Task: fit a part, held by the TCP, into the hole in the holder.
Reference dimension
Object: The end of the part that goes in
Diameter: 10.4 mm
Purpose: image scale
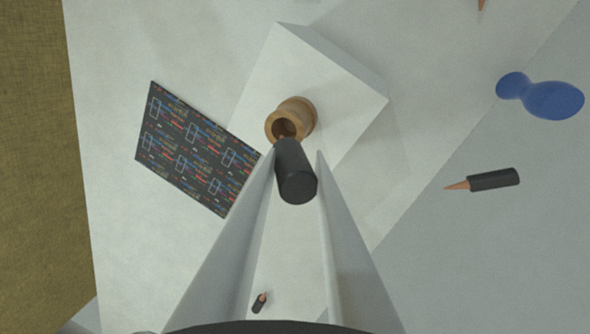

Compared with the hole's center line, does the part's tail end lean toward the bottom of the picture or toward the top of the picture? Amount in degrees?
down, 1 degree
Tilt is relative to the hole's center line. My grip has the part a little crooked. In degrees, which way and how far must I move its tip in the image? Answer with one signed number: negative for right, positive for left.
-26°
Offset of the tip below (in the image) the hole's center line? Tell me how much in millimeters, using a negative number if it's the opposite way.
2.4
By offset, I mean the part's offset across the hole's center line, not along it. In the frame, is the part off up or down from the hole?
down
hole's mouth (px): (283, 130)
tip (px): (281, 136)
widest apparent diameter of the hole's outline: 27 px
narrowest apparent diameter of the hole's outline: 24 px
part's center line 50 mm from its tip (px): (294, 173)
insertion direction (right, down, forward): [0.28, -0.44, 0.85]
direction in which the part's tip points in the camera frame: [-0.17, -0.47, 0.87]
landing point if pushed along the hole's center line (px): (283, 134)
